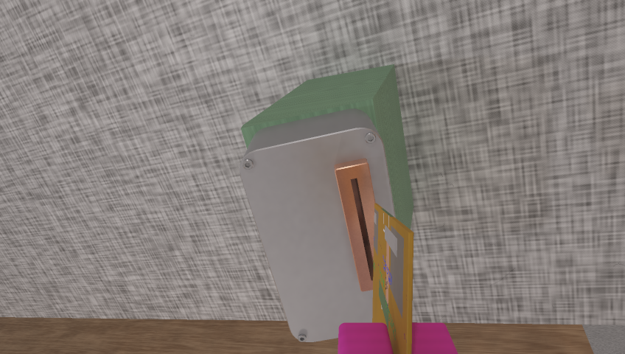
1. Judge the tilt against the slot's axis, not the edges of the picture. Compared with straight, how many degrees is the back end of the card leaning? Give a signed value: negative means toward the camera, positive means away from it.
-24°
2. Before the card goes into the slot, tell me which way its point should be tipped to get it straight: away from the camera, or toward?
Toward
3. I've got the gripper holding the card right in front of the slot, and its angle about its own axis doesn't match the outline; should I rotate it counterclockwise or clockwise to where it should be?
Rotate it 13° counterclockwise.
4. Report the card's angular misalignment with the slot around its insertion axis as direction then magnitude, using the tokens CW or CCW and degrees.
CW 13
